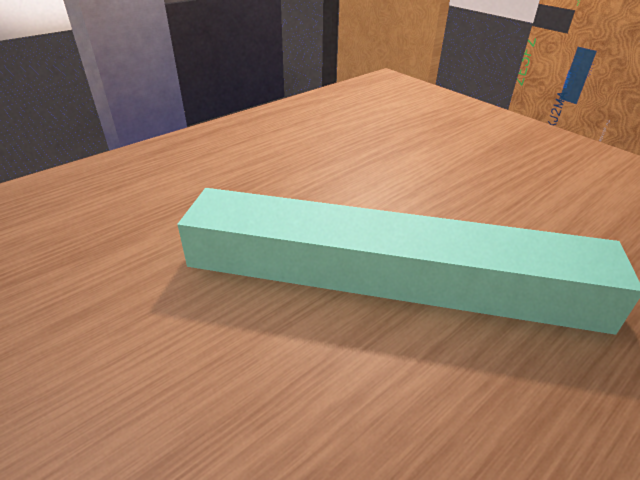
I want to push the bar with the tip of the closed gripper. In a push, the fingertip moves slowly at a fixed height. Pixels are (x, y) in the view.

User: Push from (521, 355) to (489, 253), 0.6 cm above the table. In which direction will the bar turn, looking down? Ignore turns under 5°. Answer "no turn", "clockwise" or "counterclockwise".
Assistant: counterclockwise
